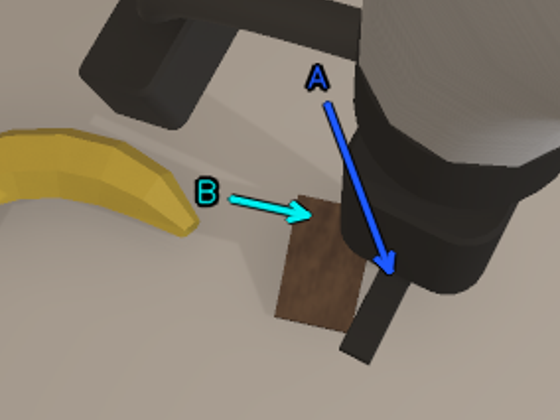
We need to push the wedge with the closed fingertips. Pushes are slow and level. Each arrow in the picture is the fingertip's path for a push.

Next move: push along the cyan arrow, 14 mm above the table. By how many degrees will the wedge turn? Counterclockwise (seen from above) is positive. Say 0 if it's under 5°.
-21

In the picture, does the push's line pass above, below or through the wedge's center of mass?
Above it

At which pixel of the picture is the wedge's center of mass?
[327, 253]

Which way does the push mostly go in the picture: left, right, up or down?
right

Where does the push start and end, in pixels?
From [232, 199] to [306, 215]
